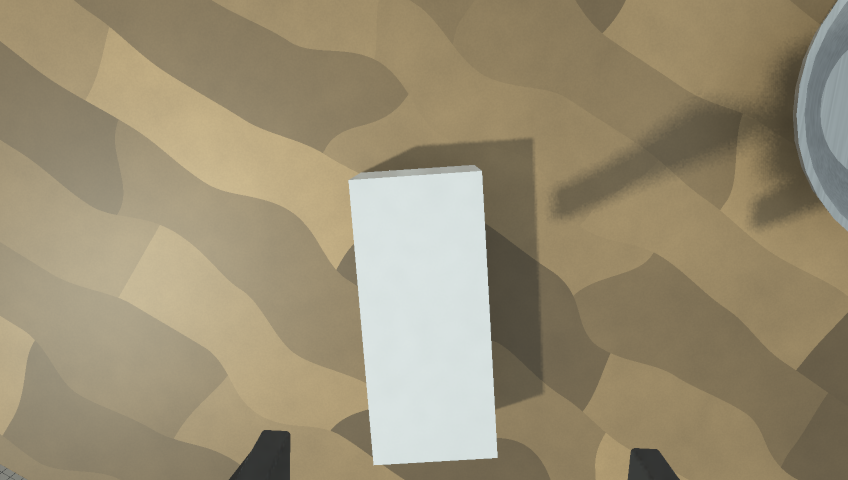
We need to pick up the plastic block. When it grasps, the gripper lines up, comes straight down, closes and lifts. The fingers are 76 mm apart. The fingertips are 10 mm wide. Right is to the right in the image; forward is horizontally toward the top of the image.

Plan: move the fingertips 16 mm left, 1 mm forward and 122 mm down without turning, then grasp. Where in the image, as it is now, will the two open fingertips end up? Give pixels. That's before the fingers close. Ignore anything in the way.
[315, 308] and [500, 317]

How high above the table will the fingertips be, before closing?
34 mm

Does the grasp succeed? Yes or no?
Yes

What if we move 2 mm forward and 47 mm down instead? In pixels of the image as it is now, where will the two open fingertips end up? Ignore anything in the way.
[323, 370] and [580, 383]

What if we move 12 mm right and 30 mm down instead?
[359, 402] and [641, 416]

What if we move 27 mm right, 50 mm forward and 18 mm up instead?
[405, 252] and [816, 271]
